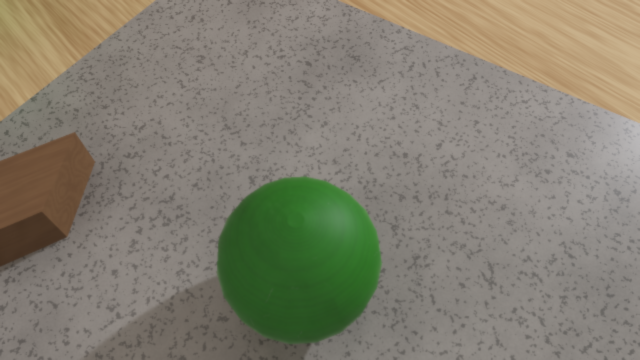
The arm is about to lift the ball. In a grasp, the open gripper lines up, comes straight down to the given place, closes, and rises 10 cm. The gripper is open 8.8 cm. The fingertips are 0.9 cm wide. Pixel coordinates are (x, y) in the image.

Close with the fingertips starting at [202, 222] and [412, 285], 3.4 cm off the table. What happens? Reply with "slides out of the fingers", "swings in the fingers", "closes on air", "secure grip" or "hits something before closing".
secure grip
